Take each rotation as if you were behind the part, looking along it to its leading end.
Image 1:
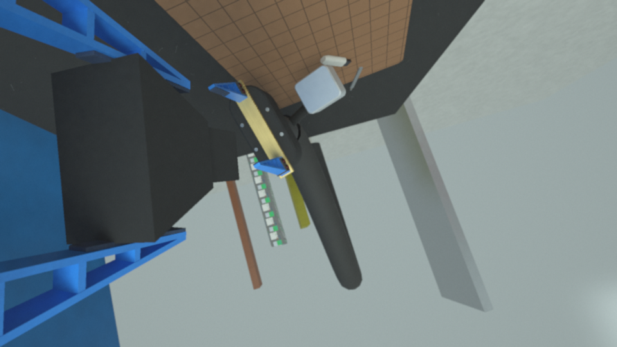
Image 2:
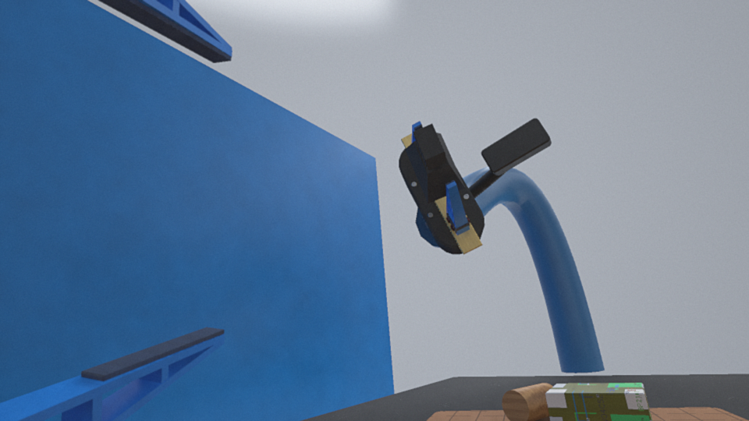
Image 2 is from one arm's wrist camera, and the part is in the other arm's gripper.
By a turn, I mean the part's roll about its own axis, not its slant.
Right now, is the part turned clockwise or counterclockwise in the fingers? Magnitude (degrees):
counterclockwise, 5.3°
